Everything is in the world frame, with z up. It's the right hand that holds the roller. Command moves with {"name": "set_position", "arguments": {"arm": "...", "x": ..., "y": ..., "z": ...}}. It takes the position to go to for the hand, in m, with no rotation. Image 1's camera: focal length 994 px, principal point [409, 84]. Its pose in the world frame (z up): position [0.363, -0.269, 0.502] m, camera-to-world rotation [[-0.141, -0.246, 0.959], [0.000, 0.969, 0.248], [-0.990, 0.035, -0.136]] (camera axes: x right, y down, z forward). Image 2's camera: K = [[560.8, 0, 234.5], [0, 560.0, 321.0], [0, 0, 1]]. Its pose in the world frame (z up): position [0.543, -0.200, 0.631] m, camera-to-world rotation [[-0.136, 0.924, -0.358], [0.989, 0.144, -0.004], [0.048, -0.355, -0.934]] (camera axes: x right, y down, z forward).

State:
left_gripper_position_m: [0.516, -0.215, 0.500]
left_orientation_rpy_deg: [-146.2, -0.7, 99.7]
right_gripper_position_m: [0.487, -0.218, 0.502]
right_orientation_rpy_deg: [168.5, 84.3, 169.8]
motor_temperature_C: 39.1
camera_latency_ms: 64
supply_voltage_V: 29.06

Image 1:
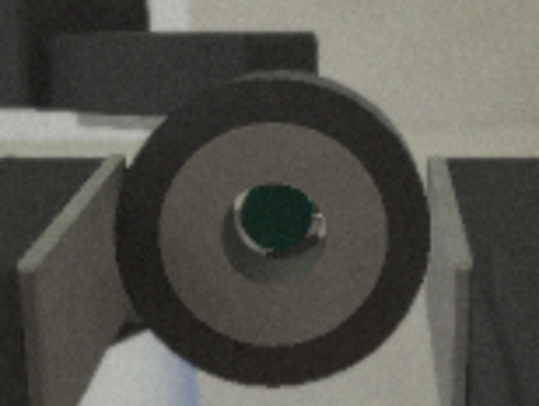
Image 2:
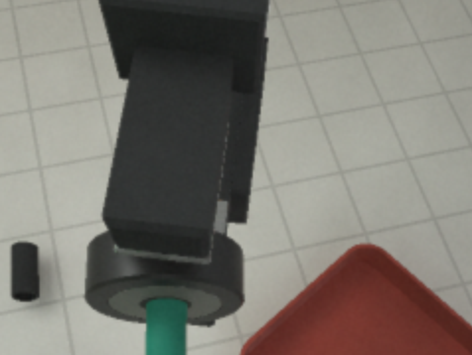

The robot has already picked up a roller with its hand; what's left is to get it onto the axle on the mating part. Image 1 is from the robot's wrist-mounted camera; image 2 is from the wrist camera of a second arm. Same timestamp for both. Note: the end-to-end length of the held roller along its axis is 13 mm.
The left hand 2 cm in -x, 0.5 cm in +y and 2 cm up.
{"name": "set_position", "arguments": {"arm": "left", "x": 0.496, "y": -0.210, "z": 0.520}}

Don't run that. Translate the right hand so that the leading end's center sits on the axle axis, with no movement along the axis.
{"name": "set_position", "arguments": {"arm": "right", "x": 0.487, "y": -0.218, "z": 0.503}}
